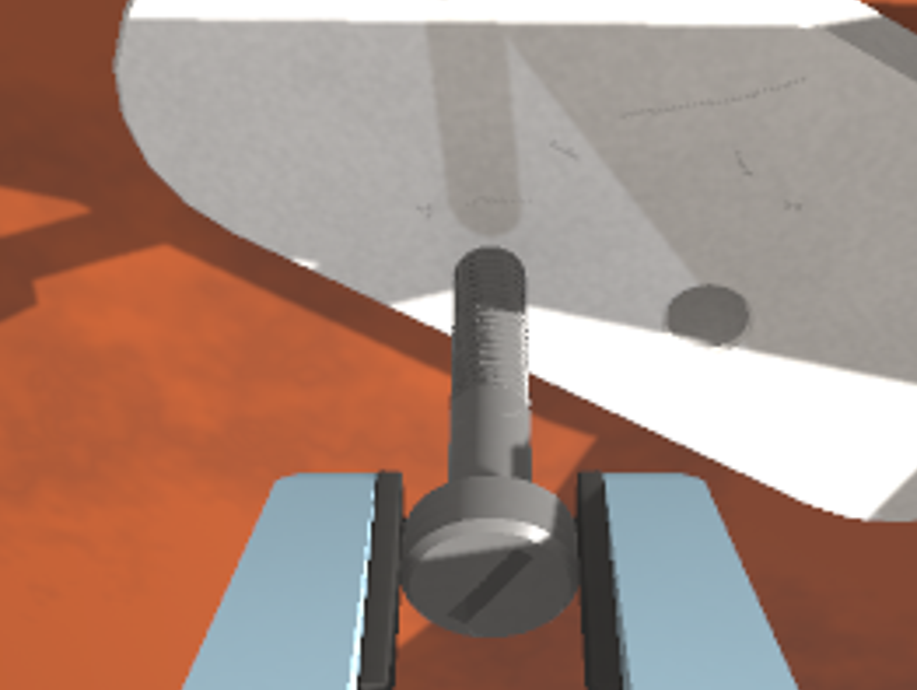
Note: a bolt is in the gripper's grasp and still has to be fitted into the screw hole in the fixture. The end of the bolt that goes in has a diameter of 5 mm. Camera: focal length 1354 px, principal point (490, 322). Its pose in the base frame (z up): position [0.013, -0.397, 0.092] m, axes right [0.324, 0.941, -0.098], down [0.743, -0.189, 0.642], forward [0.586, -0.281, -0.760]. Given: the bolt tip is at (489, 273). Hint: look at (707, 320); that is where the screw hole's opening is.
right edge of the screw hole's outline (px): (748, 322)
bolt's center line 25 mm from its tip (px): (489, 549)
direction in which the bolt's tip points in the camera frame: [0.00, -0.63, 0.78]
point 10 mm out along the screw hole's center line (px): (710, 417)
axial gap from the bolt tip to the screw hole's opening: 2.5 mm
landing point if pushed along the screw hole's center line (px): (493, 251)
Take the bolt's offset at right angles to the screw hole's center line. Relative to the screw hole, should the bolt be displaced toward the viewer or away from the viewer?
Away from the viewer
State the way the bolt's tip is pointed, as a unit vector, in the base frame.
[-0.01, -0.10, -0.99]
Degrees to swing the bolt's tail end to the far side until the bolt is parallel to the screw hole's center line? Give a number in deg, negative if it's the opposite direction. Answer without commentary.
+1
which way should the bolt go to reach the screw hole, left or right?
right
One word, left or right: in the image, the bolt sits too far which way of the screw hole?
left
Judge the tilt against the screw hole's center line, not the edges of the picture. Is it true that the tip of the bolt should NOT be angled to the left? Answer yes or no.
yes
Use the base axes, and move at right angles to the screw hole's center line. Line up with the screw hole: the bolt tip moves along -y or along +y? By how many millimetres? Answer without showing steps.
+y, 12.9 mm
